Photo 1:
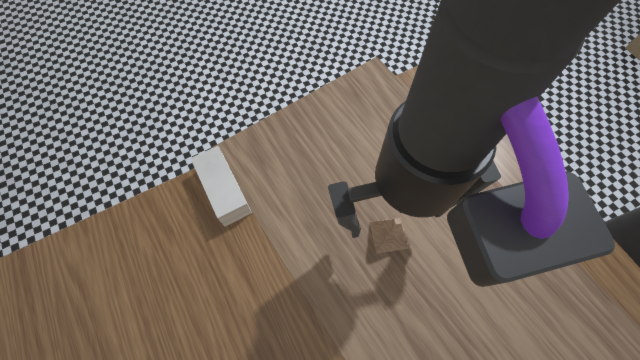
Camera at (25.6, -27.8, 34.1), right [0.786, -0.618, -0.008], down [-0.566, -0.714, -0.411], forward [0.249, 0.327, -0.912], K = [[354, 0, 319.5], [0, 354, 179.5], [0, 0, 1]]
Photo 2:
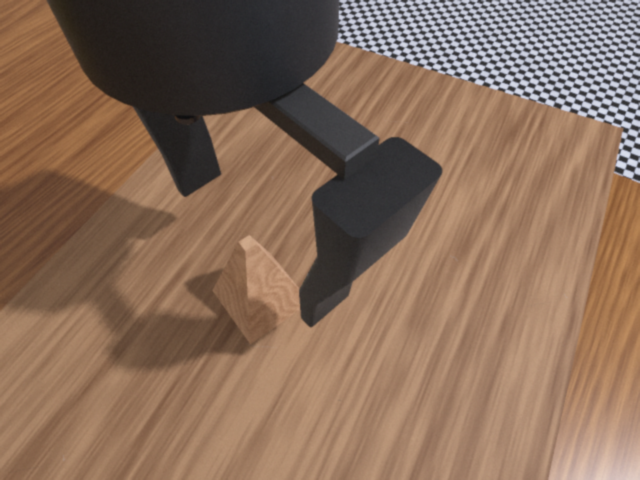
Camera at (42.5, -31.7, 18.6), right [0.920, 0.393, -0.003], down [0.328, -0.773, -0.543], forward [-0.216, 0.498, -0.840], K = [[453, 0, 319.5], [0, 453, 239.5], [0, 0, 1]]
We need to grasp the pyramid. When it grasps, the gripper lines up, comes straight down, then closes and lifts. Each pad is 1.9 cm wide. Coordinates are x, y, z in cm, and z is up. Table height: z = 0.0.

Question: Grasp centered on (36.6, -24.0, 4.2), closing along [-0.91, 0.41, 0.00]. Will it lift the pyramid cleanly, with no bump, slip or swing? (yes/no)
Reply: yes
